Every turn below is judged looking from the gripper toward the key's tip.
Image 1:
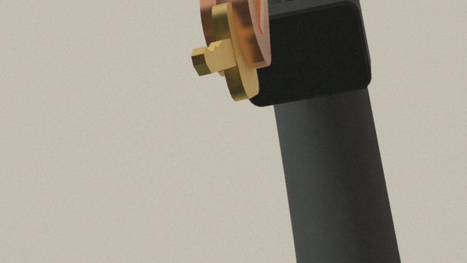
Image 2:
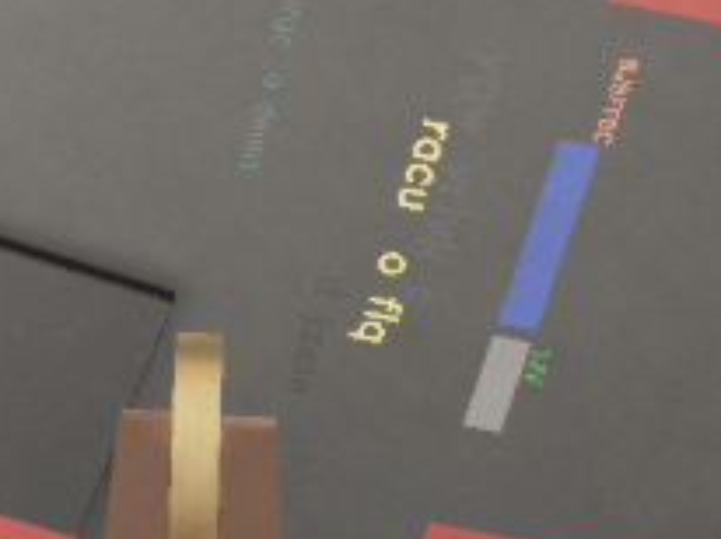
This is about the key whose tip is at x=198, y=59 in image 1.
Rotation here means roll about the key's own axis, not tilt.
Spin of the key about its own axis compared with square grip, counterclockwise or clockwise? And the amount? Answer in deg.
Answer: Counterclockwise, 0.9°
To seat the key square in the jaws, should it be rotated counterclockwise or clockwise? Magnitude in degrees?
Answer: Clockwise, 0.9°
